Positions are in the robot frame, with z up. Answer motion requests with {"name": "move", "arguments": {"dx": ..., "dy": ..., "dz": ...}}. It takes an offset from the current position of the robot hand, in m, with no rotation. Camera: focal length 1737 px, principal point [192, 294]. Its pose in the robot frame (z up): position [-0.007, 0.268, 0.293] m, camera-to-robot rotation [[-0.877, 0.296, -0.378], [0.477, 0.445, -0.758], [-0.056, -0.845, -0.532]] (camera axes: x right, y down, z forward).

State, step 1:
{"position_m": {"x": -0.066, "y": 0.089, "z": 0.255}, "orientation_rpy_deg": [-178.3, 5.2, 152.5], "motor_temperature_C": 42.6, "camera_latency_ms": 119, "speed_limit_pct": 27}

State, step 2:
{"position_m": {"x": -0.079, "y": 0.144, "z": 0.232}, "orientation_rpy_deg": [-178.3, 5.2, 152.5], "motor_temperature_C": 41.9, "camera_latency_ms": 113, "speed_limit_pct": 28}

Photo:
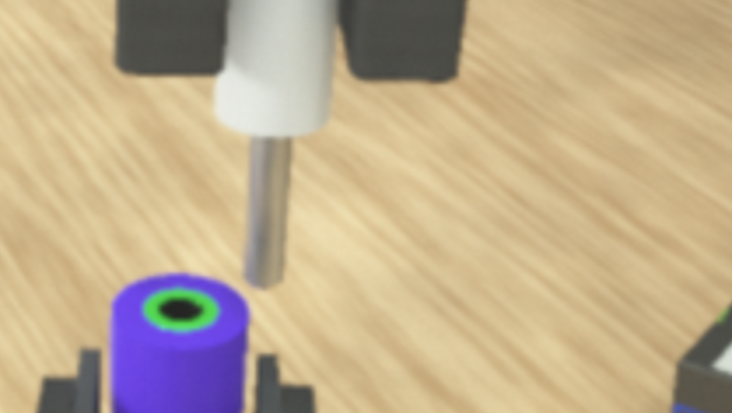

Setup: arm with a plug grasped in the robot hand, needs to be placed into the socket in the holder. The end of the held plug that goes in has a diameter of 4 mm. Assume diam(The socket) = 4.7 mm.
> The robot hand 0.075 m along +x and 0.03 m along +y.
{"name": "move", "arguments": {"dx": 0.075, "dy": 0.030, "dz": 0.000}}
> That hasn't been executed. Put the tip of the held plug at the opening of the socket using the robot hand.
{"name": "move", "arguments": {"dx": 0.006, "dy": -0.007, "dz": -0.005}}
